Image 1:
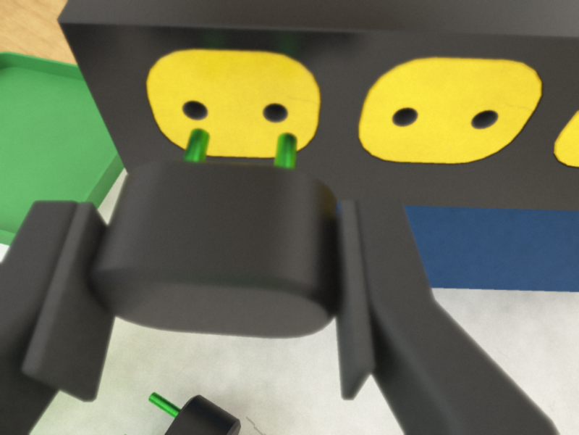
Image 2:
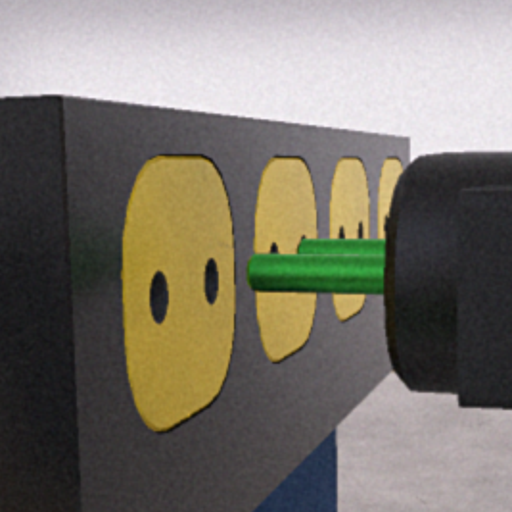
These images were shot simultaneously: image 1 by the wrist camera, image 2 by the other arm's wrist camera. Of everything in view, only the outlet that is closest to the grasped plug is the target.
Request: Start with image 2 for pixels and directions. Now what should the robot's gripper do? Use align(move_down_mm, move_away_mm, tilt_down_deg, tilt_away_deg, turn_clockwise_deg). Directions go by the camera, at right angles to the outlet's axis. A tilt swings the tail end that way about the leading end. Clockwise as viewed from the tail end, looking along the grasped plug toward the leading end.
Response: align(3.1, -2.8, -1, 3, 1)
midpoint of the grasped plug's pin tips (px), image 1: (243, 135)
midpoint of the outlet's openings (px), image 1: (235, 111)
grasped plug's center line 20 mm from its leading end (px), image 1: (230, 211)
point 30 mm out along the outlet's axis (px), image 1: (221, 216)
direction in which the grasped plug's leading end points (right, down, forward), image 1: [0.07, -0.84, 0.54]
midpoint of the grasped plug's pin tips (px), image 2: (276, 263)
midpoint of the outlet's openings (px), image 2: (186, 288)
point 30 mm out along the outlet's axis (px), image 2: (435, 290)
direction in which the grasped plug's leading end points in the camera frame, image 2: [-0.93, -0.04, 0.36]
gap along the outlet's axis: 11 mm
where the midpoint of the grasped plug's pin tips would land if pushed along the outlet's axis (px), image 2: (194, 263)
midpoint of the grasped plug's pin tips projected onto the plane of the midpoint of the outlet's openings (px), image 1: (247, 103)
